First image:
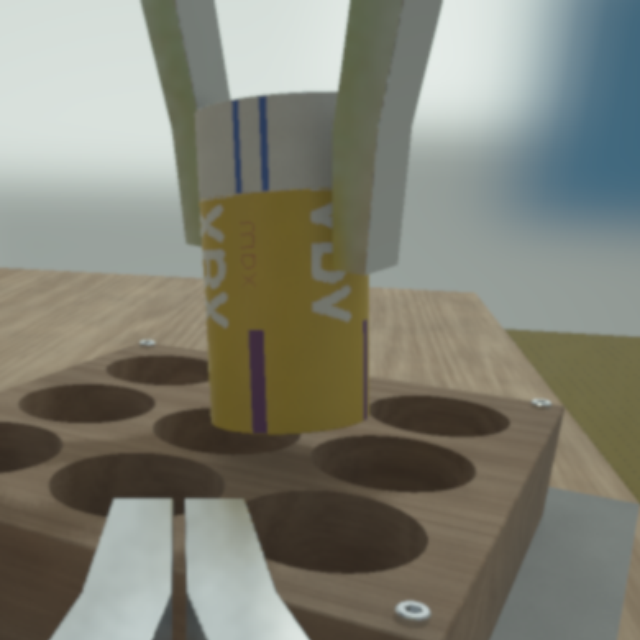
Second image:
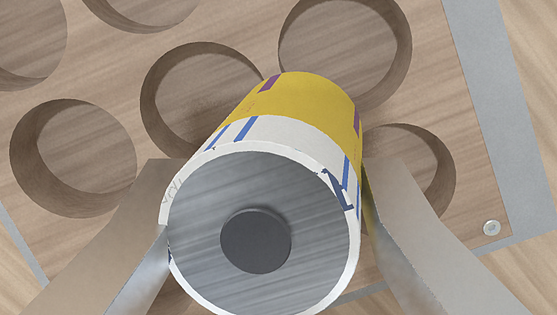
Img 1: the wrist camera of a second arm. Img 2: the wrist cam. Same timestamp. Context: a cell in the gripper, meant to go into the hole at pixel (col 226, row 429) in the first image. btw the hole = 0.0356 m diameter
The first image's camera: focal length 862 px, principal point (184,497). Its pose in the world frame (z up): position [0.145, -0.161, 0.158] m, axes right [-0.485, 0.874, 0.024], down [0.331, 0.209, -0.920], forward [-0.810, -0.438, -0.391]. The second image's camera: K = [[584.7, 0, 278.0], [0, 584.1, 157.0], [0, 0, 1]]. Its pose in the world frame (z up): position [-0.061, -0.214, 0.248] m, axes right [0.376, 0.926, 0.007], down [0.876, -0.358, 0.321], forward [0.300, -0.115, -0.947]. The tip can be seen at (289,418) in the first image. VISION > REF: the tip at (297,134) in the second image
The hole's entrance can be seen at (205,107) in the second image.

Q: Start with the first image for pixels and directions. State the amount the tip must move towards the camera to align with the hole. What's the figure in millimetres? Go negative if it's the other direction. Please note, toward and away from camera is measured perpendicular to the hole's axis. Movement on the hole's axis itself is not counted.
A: -21.1
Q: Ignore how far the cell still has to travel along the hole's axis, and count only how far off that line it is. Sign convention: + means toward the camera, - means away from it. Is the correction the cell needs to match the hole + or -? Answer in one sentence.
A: The correction is -.
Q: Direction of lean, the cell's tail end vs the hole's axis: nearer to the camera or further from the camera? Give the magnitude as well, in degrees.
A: Further, 6°
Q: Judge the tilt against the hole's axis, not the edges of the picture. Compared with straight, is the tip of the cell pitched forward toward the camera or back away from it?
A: The tip is pitched forward toward the camera.
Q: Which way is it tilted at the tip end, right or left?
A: right
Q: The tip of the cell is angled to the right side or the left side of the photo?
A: It is angled to the right side.
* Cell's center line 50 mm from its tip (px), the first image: (282,166)
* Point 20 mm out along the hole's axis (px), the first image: (230,346)
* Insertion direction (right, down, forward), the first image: [-0.02, 0.92, 0.39]
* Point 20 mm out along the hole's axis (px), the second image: (195,127)
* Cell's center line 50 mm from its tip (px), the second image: (267,211)
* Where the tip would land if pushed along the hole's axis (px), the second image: (296,124)
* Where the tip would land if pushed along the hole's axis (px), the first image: (286,463)
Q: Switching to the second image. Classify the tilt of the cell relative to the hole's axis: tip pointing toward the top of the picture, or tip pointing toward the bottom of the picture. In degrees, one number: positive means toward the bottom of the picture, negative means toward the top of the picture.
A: 0
